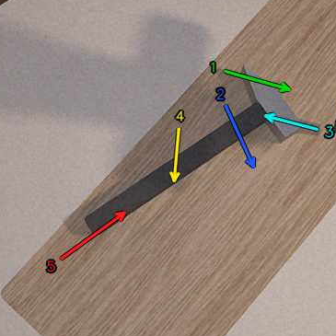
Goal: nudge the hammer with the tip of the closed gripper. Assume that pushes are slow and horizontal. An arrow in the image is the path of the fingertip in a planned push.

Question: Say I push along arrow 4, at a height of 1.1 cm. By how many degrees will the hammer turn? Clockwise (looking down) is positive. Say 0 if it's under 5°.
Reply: -12

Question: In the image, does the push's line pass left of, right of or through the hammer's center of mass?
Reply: Left of it

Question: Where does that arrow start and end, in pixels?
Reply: From (178, 128) to (174, 180)
